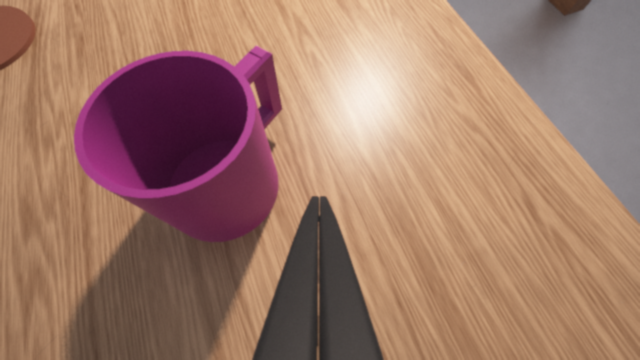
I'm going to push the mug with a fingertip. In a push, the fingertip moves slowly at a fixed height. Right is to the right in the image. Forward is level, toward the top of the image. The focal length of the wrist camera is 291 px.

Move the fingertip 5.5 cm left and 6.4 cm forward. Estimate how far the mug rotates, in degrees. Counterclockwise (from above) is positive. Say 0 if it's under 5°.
24

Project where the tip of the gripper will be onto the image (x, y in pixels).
(214, 90)
